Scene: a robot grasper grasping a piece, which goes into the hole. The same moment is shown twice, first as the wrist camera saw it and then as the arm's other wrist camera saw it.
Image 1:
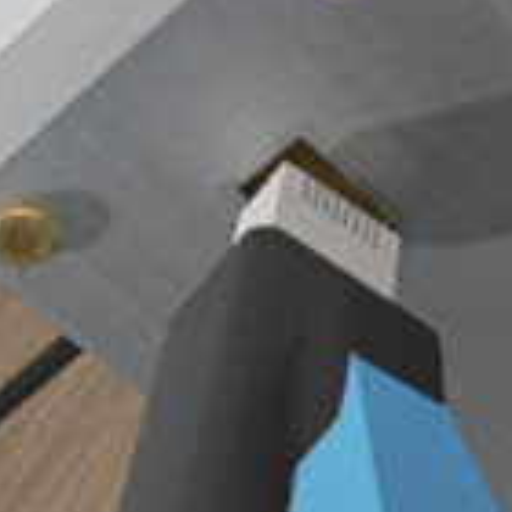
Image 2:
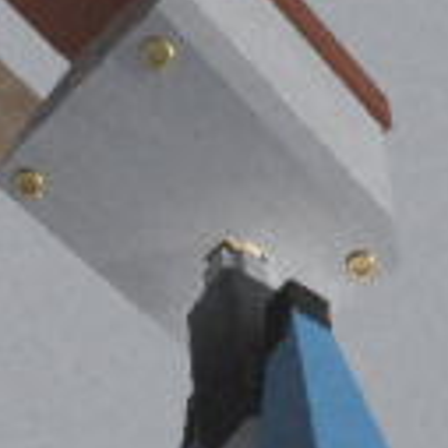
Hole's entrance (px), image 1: (319, 207)
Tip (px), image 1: (320, 224)
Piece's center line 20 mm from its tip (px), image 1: (292, 370)
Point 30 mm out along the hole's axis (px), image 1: (338, 432)
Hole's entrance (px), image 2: (237, 267)
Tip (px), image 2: (236, 272)
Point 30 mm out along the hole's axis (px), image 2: (225, 350)
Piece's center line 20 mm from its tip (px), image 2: (245, 325)
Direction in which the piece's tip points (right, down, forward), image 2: [-0.13, -0.58, 0.81]
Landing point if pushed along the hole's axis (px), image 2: (237, 266)
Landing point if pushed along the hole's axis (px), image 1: (319, 209)
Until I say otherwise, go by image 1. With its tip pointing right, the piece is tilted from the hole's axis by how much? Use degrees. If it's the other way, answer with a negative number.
9
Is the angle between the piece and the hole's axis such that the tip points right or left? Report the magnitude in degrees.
9° right
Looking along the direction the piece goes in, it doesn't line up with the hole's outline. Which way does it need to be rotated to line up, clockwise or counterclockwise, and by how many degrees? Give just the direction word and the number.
clockwise 12
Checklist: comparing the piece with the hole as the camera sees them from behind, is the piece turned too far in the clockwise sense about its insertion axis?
No
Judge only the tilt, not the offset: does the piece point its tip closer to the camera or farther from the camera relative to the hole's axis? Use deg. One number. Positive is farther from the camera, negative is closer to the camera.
1
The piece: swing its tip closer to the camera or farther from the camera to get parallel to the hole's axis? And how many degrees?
1° closer
